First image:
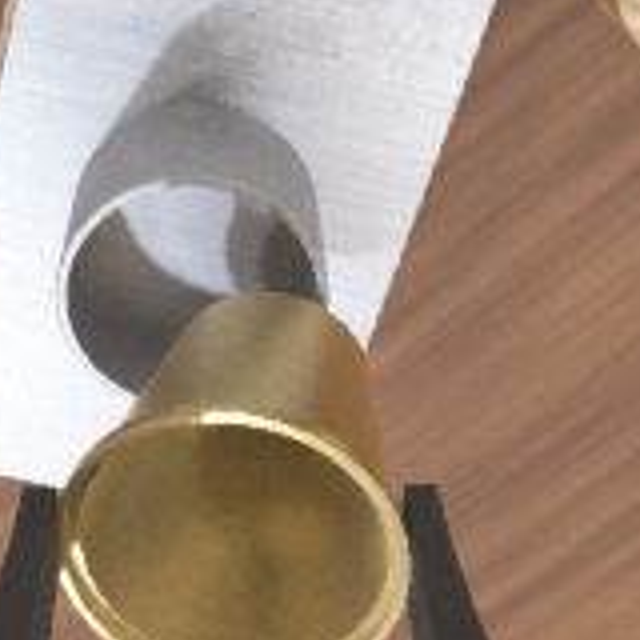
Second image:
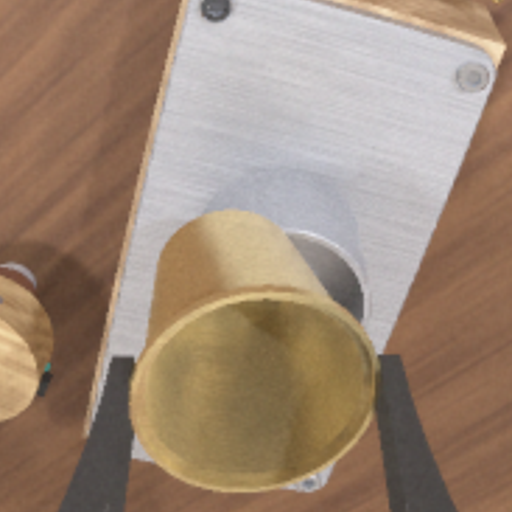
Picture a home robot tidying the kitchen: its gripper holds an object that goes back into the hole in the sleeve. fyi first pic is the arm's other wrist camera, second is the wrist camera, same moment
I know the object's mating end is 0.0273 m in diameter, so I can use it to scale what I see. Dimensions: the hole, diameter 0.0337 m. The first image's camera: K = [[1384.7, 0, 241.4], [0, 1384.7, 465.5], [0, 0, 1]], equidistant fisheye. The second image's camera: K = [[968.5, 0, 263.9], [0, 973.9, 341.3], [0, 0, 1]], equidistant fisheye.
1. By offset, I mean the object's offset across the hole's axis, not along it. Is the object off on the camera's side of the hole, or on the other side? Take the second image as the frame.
the camera's side
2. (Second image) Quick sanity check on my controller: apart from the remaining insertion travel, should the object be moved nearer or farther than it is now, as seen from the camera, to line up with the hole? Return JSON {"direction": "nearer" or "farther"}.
{"direction": "farther"}
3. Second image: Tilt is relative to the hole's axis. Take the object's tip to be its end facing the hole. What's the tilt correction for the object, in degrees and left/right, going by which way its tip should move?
8° right
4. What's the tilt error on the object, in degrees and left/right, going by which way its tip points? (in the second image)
8° left
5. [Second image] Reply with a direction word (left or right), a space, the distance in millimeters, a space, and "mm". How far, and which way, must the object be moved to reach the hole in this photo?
right 10.5 mm
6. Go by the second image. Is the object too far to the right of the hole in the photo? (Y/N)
N
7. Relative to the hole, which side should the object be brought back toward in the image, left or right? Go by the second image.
Right
